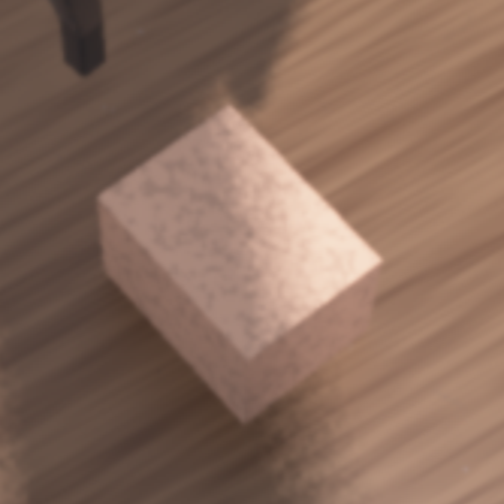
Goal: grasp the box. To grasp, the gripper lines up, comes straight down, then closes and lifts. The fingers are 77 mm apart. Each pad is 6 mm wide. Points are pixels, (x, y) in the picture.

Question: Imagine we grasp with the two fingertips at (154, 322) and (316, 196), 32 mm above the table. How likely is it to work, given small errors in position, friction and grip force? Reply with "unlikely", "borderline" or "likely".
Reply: likely
